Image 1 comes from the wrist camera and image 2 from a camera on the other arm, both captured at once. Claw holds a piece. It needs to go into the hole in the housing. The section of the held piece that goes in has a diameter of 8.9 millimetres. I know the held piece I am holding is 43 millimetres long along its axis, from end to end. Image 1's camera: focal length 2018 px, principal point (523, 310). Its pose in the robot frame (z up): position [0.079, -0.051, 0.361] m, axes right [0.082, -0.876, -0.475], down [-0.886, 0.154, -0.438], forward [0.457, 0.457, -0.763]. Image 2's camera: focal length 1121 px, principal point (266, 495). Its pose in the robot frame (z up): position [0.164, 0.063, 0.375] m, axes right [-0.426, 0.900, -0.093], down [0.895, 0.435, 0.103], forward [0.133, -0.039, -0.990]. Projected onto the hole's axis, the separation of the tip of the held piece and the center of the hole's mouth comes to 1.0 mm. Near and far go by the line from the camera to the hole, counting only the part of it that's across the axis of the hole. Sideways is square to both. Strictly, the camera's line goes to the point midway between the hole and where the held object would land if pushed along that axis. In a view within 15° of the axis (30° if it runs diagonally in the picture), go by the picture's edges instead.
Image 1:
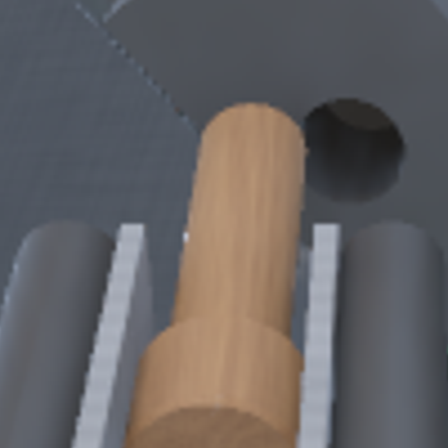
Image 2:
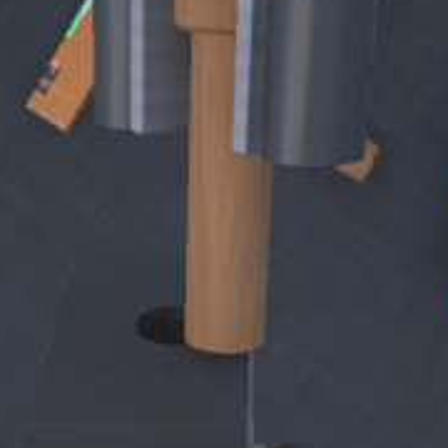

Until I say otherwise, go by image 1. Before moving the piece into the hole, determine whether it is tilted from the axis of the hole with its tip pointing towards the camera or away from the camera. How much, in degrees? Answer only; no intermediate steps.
Towards, 8°
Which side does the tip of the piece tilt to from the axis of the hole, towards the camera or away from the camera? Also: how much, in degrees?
Towards, 8°
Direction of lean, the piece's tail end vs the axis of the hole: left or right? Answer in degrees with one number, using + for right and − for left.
7
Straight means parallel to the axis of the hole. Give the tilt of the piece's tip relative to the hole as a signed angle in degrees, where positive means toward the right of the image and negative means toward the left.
-7°
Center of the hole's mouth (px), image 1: (349, 152)
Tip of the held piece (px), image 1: (253, 149)
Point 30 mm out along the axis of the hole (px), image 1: (306, 301)
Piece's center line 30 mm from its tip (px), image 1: (227, 360)
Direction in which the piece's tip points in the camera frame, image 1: [-0.05, -0.58, 0.82]
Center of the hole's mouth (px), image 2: (175, 324)
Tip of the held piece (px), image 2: (224, 339)
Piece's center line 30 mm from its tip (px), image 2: (235, 57)
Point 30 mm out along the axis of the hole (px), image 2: (161, 62)
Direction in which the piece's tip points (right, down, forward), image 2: [-0.05, 0.89, 0.45]
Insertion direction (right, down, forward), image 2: [0.00, 0.80, 0.60]
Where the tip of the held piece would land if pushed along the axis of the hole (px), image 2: (224, 347)
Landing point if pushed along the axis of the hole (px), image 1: (255, 145)
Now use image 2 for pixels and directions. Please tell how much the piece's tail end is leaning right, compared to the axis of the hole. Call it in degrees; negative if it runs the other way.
4
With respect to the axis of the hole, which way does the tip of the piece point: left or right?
Left
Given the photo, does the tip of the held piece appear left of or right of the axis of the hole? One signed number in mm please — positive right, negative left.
5.6
